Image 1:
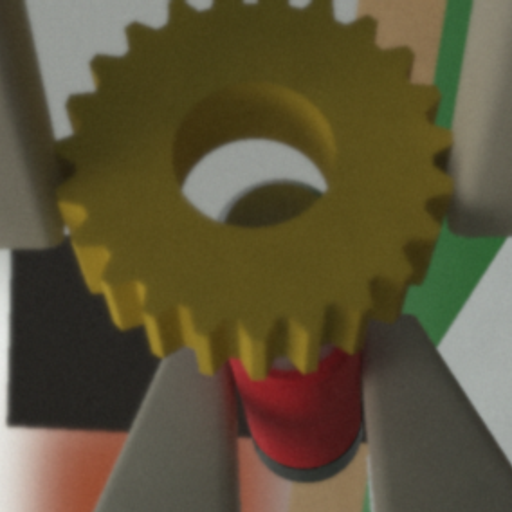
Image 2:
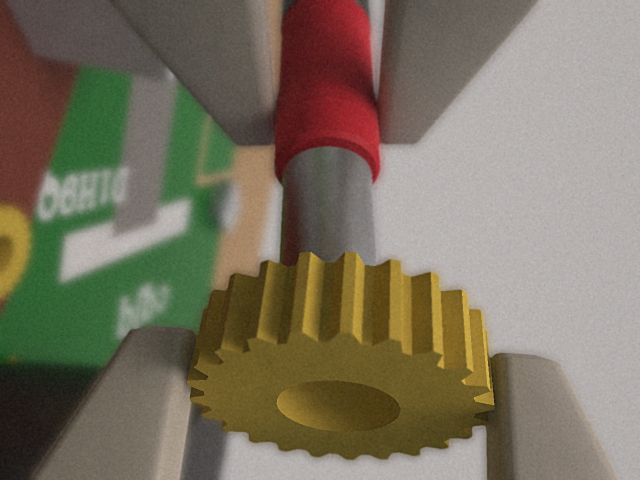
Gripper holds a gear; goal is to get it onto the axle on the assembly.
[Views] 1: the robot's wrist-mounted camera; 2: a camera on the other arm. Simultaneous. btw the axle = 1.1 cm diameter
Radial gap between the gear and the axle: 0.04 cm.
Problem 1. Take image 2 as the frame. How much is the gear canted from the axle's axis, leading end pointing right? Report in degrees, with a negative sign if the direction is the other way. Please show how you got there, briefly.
Leading end at [342, 335]
10 mm back along its center line: [336, 429]
If it were straight, that would be at [345, 430]
The difference has a component of 8.2 px left
At about 10.68 px/mm, that's 8.2 / 10.68 = 0.8 mm
Its rear end leans asin(0.8 / 10) = 5° that way, so its leading end points right
Final answer: 5
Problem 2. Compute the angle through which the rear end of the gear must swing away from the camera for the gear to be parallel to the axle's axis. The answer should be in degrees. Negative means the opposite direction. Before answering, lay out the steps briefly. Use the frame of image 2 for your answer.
Leading end at [342, 335]
10 mm back along its center line: [336, 429]
If it were straight, that would be at [345, 430]
The difference has a component of 0.7 px toward the camera
At about 3.89 px/mm, that's 0.7 / 3.89 = 0.2 mm
Its rear end leans asin(0.2 / 10) = 1° that way, so its leading end points away from the camera
Final answer: 1
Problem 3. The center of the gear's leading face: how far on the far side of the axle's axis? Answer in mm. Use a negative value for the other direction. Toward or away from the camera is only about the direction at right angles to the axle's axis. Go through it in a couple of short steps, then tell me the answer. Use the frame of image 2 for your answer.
Image 2: leading end at [342, 335], axle at [328, 299]
Image 1: leading end at [254, 206], axle at [277, 232]
Let g be the gap along the axis, d the offset away from image 2's camera, and s the offset to the right in image 2
s ≈ 1.5 mm
In image 2 it looks 3.7 mm out along the axis: 0.85 g + 0.52 d - 0.01 s = 3.7
In image 1 it looks 2.3 mm out along the axis: 0.47 g + 0.88 d + 0.05 s = 2.3
Solving: g = 4.2 mm, d = 0.3 mm
Final answer: 0.3
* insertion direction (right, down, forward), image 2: [0.00, -0.80, 0.60]
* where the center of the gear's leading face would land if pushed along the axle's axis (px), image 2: [341, 300]
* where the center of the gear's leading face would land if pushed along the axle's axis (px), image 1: [259, 231]
